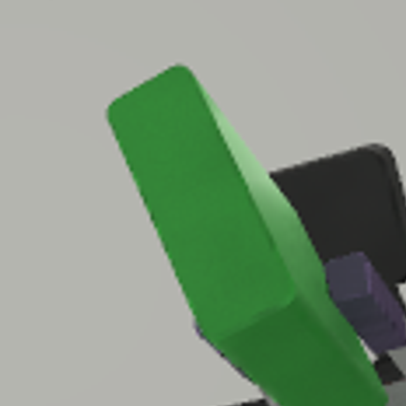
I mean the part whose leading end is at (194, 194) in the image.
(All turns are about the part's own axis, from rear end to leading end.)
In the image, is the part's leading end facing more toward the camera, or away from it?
toward
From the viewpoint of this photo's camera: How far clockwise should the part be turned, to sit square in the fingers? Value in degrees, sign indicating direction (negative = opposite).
15
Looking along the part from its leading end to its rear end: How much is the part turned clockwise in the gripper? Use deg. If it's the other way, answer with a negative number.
-15
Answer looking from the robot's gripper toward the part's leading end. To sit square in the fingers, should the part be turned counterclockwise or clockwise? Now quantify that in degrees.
counterclockwise, 15 degrees
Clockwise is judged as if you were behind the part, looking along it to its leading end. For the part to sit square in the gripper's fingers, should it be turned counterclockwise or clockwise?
counterclockwise
